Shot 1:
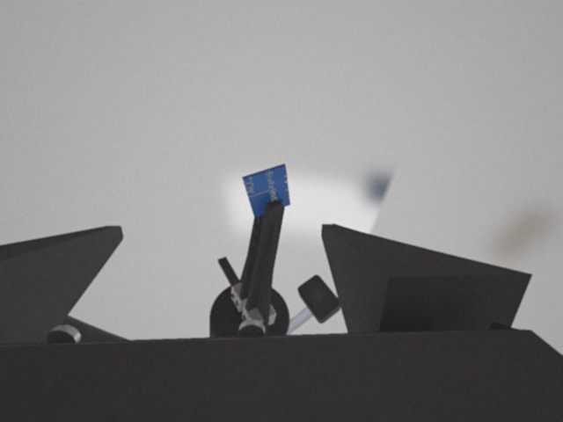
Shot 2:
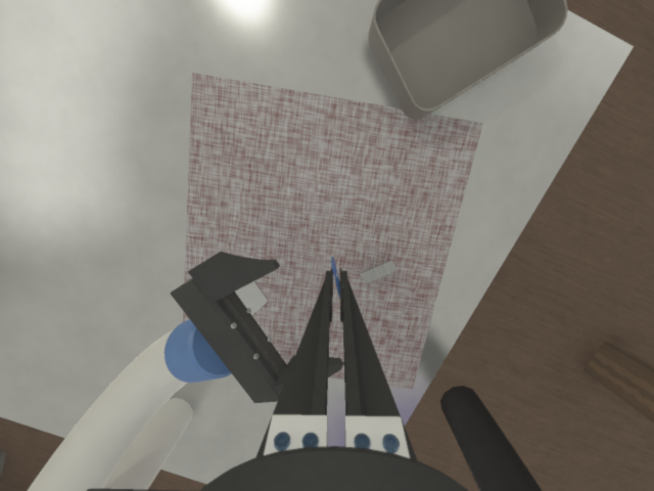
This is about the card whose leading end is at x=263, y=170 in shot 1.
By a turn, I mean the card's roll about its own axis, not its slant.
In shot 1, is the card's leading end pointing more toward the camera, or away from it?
toward

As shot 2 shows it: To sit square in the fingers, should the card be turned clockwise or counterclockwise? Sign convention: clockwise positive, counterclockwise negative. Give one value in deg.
13

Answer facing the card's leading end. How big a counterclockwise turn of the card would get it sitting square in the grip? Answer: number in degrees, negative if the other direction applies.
13

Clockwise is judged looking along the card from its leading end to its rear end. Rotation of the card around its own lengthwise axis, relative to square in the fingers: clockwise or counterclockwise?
clockwise

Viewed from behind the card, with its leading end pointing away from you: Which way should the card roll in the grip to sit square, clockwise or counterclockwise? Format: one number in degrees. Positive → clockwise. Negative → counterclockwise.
13
